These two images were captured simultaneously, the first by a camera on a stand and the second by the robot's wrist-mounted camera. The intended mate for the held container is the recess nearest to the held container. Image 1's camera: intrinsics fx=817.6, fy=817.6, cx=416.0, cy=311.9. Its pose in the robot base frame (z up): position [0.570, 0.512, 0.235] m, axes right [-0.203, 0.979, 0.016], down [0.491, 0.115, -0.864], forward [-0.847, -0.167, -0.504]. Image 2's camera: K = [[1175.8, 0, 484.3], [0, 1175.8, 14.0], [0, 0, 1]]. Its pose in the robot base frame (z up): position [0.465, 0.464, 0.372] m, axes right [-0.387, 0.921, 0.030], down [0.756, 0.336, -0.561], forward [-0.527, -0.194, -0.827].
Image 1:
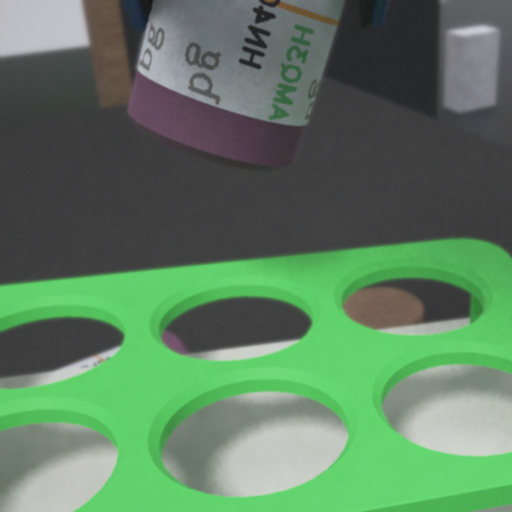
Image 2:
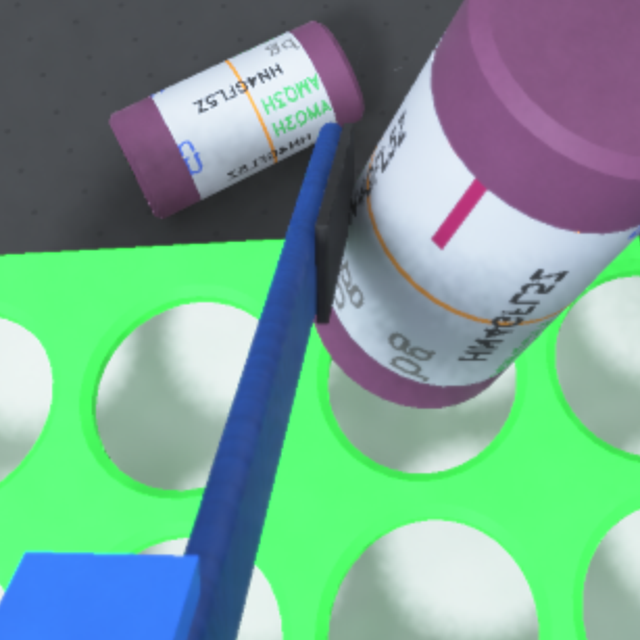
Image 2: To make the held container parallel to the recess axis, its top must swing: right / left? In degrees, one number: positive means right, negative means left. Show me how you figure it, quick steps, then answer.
Lower end at x=411, y=304
50 mm back along its center line: x=527, y=154
If it were straight, that would be at x=404, y=176
The difference has a component of 125.4 px right
At about 7.01 px/mm, that's 125.4 / 7.01 = 17.9 mm
Its top leans asin(17.9 / 50) = 21° that way, so its lower end points left
Answer: -21

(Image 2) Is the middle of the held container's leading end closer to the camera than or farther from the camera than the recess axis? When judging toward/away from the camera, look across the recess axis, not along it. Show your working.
Image 2: lower end at x=411, y=304, recess at x=422, y=371
Image 1: lower end at x=212, y=143, recess at x=236, y=314
Let g be the gap along the axis, d the offset away from image 2's camera, and s the offset to the right in image 2
s ≈ -1.3 mm
In image 2 it looks 11.3 mm out along the axis: 0.3 g + 0.95 d + 0.01 s = 11.3
In image 1 it looks 39.8 mm out along the axis: 0.87 g + 0.5 d + 0.02 s = 39.8
Solving: g = 47.6 mm, d = -3.1 mm
Answer: closer

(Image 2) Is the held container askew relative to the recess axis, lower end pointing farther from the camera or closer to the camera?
closer

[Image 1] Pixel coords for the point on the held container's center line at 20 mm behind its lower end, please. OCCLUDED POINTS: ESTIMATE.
x=235, y=58

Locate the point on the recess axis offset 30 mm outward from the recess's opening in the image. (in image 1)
x=224, y=208

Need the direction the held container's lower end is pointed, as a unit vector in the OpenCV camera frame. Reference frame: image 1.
[-0.34, 0.89, 0.31]

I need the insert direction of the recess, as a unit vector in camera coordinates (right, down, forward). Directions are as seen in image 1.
[-0.02, 0.86, 0.50]

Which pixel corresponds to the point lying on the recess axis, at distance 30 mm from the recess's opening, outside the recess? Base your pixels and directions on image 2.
x=420, y=321

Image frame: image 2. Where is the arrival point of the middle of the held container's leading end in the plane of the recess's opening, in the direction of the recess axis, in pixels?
x=416, y=385

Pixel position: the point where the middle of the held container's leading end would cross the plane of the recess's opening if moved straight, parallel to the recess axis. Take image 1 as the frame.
x=232, y=320
